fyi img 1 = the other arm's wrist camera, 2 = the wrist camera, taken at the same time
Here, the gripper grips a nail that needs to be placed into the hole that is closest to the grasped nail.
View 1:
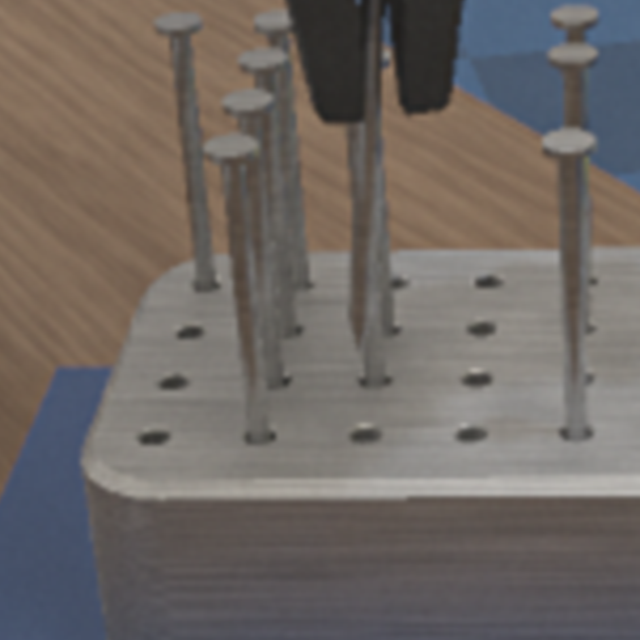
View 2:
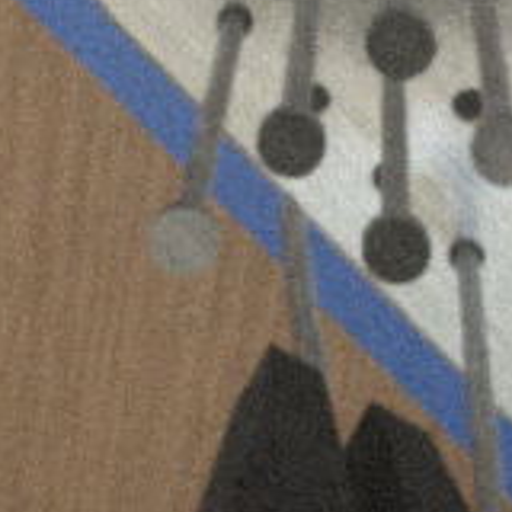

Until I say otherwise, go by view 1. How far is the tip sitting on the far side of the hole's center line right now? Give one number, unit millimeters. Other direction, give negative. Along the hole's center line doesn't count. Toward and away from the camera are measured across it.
-2.7
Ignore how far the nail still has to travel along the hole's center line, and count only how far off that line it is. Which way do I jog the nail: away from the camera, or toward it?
away
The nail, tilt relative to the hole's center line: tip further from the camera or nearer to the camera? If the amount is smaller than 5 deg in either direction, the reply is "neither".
nearer
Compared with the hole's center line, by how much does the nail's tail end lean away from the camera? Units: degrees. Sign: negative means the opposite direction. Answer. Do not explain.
+6.0
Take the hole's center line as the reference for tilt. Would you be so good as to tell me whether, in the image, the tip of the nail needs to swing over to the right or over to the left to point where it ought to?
It needs to swing 6.1° over to the right.
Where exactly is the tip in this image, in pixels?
[358, 350]
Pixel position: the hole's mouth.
[364, 433]
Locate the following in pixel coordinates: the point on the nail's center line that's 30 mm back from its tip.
[369, 79]
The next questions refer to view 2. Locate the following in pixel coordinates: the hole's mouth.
[312, 100]
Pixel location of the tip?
[288, 191]
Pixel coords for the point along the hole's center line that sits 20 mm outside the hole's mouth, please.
[300, 223]
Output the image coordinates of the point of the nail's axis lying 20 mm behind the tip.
[307, 341]
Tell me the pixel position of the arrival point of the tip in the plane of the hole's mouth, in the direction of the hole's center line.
[296, 119]
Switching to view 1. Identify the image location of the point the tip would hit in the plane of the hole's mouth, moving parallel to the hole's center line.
[365, 447]
